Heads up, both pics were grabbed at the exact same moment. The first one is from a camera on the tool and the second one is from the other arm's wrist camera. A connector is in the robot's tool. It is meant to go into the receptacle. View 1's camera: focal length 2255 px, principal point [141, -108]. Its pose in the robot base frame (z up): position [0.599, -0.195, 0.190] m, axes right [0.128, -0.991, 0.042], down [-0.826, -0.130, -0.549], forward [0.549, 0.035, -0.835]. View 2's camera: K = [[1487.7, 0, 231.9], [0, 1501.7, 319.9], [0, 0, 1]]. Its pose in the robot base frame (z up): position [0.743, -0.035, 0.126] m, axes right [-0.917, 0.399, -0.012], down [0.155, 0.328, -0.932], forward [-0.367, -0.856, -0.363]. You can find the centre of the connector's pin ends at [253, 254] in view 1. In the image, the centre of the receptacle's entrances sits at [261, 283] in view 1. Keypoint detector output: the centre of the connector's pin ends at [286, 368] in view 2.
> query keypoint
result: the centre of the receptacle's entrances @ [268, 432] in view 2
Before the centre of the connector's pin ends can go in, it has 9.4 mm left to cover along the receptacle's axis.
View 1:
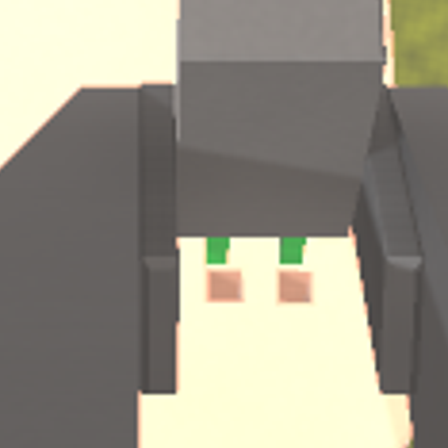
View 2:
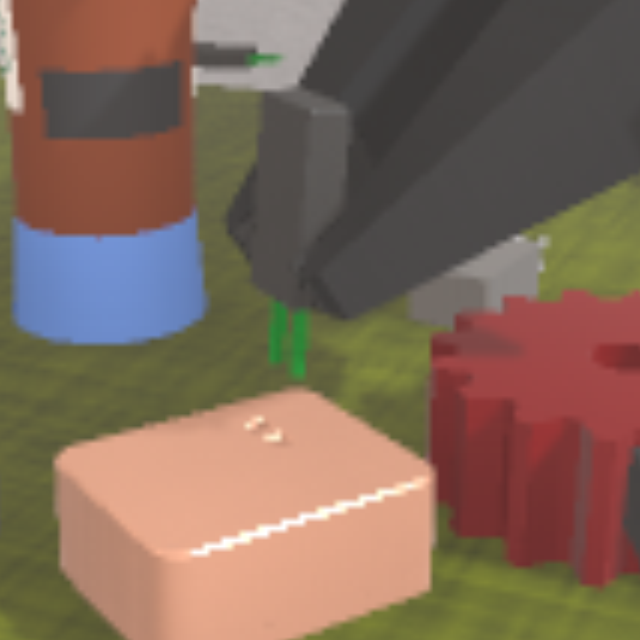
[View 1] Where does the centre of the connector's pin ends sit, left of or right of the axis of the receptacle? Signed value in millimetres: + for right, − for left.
-1.0

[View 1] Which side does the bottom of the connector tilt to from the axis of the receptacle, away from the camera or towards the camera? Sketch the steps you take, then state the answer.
If it were straight, the connector would be seen about 25° from end-on
It's seen about 21° from end-on
Its top leans 25 - 21 = 4° towards the camera, so its bottom points away from the camera
Answer: Away

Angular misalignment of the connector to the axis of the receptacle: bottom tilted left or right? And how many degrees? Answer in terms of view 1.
2° right

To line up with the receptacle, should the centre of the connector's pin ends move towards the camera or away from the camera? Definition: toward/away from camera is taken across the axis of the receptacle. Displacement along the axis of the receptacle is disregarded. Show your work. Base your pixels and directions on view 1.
View 1: bottom at [253, 254], receptacle at [261, 283]
View 2: bottom at [286, 368], receptacle at [268, 432]
Let g be the gap along the axis, d the offset away from view 1's camera, and s the offset to the right in view 1
s ≈ -1.0 mm
In view 1 it looks 1.8 mm out along the axis: 0.41 g + 0.91 d + 0.01 s = 1.8
In view 2 it looks 8.4 mm out along the axis: 0.9 g - 0.14 d + 0.41 s = 8.4
Solving: g = 9.4 mm, d = -2.3 mm
Answer: Away
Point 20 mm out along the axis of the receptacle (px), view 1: [287, 159]
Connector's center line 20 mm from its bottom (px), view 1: [267, 133]
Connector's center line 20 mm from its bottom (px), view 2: [296, 224]
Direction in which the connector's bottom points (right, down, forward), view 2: [-0.05, 0.93, 0.37]
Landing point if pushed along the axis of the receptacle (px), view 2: [286, 432]
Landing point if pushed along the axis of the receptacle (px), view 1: [242, 308]

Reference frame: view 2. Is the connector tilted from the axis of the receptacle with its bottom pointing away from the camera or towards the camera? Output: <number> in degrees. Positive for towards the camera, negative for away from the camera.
0
